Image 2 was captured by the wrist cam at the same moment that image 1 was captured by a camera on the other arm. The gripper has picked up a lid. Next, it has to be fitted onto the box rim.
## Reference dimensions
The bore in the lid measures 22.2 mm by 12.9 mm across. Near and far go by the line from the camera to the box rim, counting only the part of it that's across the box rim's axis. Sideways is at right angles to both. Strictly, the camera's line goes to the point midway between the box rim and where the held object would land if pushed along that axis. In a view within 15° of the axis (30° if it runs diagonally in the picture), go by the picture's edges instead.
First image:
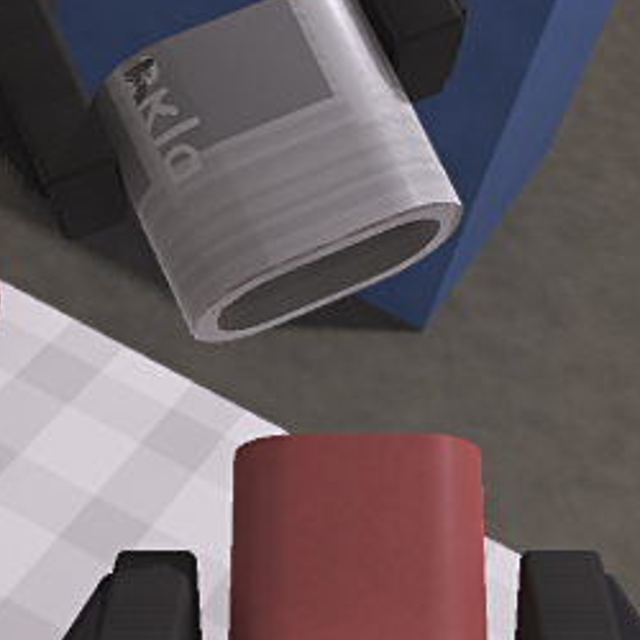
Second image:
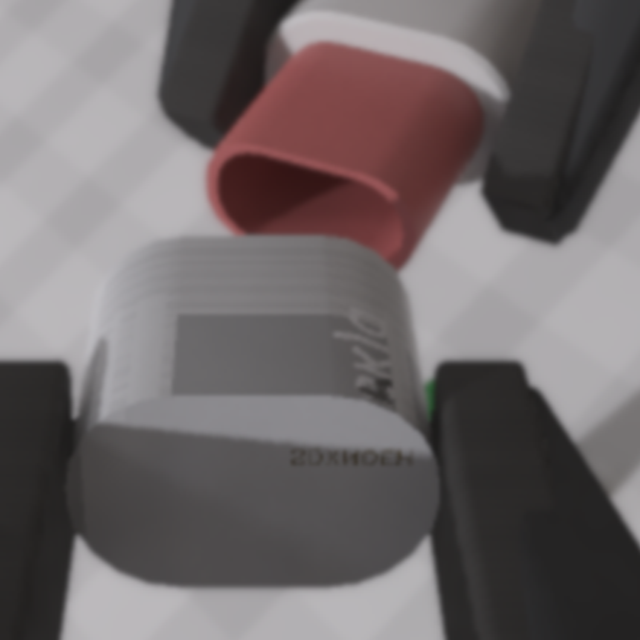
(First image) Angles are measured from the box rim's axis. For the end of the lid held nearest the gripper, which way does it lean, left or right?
left
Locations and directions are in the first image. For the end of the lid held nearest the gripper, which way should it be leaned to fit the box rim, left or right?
right
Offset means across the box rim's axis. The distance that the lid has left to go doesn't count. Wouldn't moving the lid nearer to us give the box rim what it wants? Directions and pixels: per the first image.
No
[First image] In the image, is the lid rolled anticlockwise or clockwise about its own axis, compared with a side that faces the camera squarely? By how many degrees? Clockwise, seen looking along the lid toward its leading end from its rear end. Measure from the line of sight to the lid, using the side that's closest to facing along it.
anticlockwise, 10 degrees
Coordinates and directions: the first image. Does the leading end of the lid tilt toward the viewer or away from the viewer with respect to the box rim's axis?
away
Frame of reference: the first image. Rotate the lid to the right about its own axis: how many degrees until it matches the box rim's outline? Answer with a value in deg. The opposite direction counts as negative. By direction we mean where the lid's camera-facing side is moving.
-2
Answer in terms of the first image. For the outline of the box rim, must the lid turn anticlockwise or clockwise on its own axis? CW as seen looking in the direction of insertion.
clockwise
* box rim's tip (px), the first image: (357, 458)
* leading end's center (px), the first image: (329, 276)
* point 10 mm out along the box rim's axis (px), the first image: (356, 353)
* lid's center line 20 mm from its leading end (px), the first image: (239, 88)
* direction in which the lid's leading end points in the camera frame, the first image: [0.42, 0.89, -0.18]
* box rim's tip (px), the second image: (307, 211)
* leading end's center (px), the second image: (252, 324)
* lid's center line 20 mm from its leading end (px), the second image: (252, 471)
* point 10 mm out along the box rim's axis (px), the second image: (262, 275)
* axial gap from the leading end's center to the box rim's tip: 1.72 cm
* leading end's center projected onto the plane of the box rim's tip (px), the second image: (331, 209)
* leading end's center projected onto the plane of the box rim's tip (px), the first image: (329, 454)
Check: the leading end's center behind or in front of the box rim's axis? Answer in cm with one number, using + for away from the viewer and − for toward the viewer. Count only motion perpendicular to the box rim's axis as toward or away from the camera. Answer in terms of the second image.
-0.20
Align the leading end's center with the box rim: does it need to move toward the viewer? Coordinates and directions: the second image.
no
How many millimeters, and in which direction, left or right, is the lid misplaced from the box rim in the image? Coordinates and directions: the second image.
1.7 mm, right
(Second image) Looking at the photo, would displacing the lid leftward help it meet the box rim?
Yes
